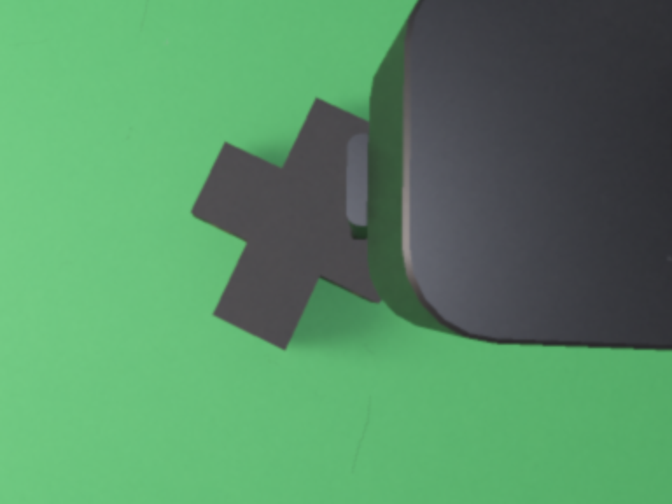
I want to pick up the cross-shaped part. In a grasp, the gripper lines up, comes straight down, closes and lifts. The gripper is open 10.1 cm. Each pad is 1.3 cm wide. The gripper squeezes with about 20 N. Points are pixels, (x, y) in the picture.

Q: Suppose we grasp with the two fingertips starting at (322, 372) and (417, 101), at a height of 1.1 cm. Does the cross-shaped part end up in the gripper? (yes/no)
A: yes
